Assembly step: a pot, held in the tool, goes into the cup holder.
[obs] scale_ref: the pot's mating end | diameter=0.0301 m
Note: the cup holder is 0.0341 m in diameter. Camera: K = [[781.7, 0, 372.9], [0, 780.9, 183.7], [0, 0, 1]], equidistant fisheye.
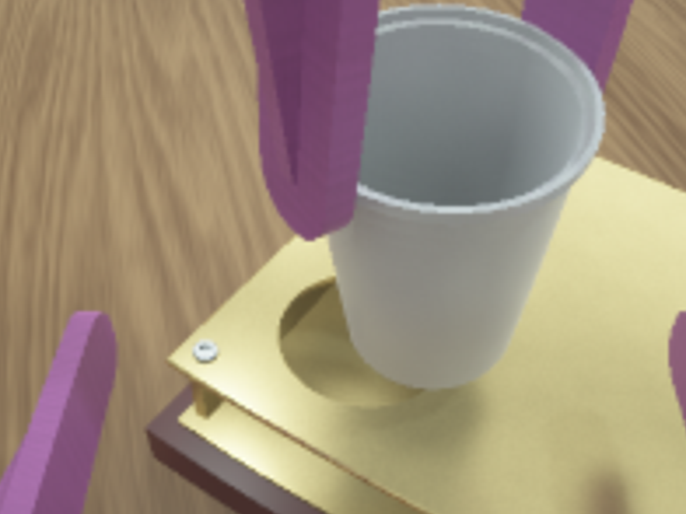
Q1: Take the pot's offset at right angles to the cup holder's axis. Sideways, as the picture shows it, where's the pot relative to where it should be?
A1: Too far right
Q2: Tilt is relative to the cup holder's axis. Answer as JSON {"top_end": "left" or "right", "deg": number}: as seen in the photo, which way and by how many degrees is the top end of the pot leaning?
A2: {"top_end": "left", "deg": 4}
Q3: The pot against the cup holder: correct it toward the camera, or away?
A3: away
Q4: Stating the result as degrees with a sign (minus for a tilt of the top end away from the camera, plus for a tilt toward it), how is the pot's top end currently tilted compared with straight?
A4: +8°
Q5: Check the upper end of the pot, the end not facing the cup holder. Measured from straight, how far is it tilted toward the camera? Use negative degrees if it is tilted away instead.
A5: 8°
